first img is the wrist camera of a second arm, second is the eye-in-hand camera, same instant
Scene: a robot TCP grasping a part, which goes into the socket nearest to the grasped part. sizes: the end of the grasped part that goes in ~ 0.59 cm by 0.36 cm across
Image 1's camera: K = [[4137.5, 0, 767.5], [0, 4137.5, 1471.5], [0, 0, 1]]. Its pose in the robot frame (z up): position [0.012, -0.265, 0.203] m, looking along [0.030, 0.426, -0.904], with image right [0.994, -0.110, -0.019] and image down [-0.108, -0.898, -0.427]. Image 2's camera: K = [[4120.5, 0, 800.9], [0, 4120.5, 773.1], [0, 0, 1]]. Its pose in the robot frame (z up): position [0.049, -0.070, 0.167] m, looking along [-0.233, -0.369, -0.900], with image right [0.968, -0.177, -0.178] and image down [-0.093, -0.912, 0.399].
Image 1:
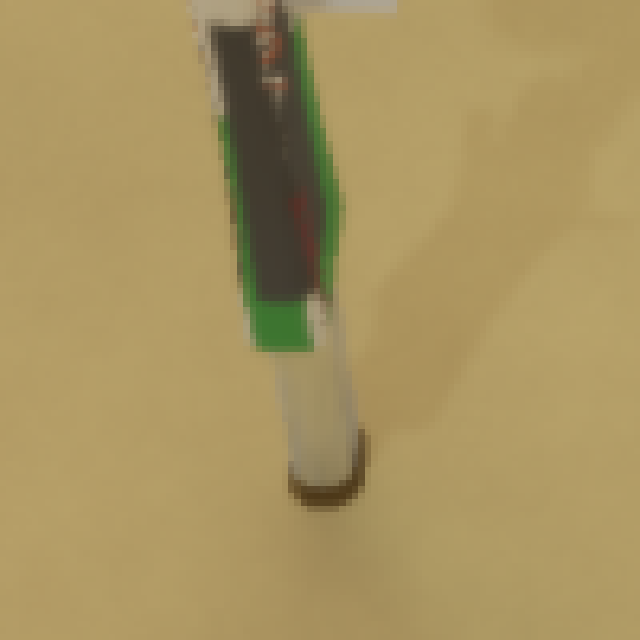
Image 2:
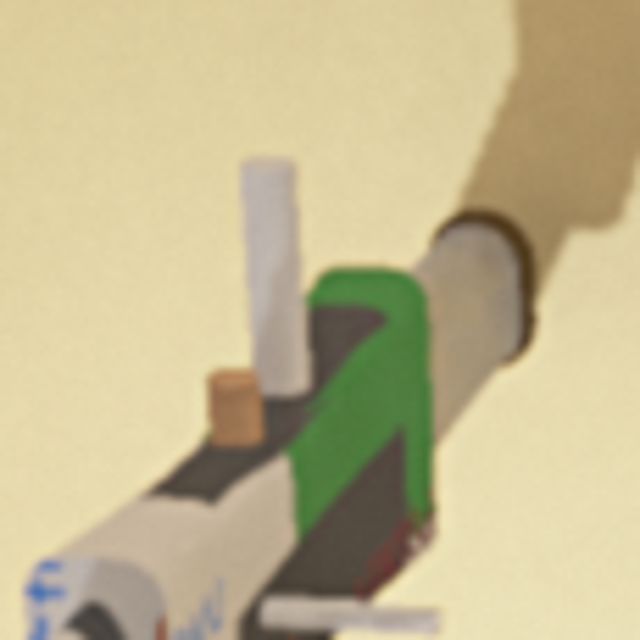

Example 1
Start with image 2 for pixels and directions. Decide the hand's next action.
It's lined up and straight, so guide it straight in.
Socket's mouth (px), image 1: [328, 462]
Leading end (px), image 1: [326, 448]
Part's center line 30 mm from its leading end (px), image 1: [257, 58]
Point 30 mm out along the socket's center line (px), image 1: [259, 76]
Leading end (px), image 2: [476, 295]
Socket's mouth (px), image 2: [482, 290]
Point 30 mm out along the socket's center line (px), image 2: [257, 557]
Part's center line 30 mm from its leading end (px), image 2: [248, 564]
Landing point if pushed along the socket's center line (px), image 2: [482, 287]
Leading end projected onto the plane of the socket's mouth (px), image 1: [328, 460]
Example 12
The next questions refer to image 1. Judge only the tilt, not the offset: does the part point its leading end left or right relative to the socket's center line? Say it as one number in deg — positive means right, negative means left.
0
